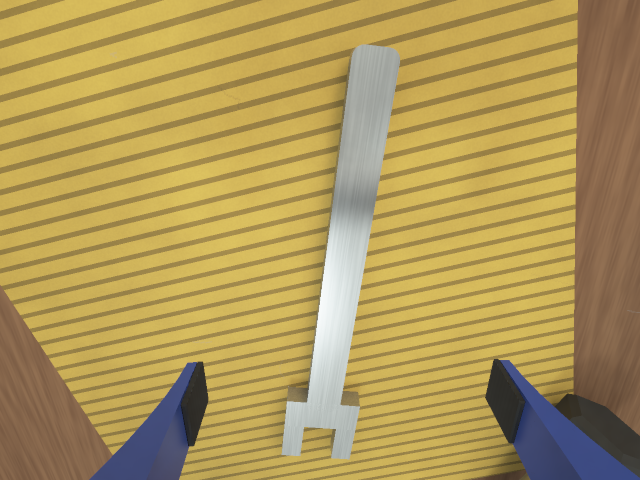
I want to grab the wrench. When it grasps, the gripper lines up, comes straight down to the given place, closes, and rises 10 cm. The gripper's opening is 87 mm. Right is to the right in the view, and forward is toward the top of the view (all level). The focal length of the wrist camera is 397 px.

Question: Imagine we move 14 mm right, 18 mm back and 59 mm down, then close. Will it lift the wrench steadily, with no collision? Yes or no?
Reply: Yes

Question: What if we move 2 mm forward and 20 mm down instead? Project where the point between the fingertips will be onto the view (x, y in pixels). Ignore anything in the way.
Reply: [343, 333]

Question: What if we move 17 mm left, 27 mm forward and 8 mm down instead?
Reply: [290, 290]

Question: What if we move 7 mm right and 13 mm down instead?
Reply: [364, 351]
